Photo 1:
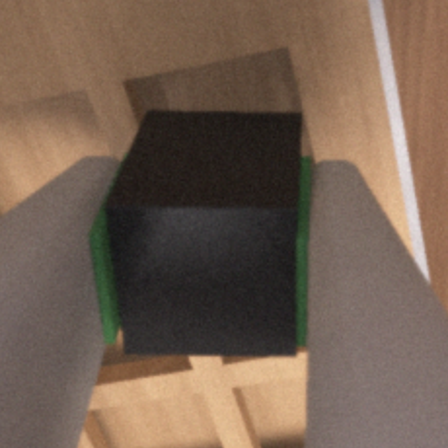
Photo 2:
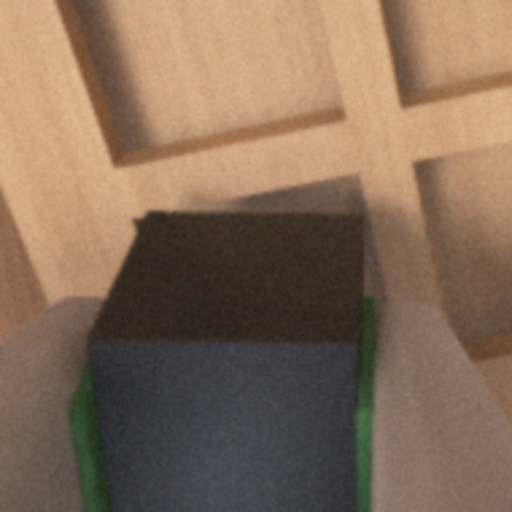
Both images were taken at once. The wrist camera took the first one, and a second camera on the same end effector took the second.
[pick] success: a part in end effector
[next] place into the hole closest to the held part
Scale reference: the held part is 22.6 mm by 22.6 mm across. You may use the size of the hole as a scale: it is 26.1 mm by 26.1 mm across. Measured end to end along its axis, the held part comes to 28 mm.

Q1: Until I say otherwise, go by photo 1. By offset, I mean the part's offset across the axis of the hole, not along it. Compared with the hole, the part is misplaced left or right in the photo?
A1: Right

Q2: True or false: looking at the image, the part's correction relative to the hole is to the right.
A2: False

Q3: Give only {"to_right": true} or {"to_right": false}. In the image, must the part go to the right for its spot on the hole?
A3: {"to_right": false}

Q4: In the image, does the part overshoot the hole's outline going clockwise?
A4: Yes.

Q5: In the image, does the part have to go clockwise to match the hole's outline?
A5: No.

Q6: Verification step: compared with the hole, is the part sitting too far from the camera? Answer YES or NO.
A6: YES

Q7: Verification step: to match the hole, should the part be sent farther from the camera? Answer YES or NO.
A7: NO

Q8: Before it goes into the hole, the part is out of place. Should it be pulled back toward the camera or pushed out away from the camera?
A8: Pulled back
